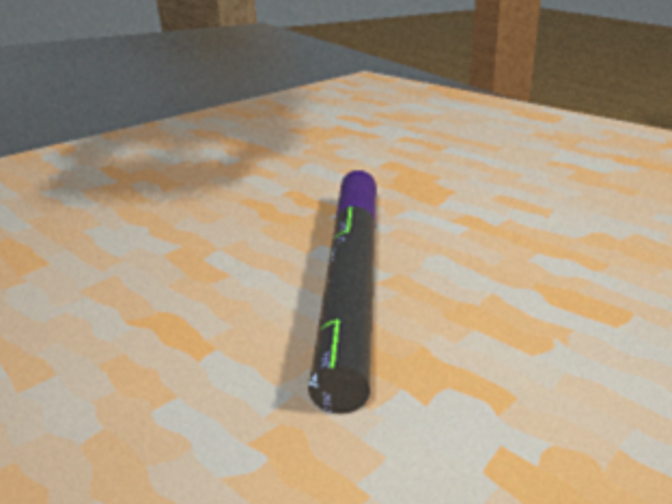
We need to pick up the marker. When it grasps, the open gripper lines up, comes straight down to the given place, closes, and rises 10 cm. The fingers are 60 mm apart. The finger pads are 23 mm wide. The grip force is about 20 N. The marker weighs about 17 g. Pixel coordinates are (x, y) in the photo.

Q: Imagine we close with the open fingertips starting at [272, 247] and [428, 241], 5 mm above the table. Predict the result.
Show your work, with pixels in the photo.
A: Way in: clear.
The fingers overlap it by 11 mm from their tips.
Width at the pads: 16 mm
Once gripped, the pads press on it head-on.
Weight: about 17 g
Center of mass: [351, 260], 22 mm horizontally from the middle of where it's gripped
The pads can hold that.
Answer: It's held firmly, and lifts cleanly.
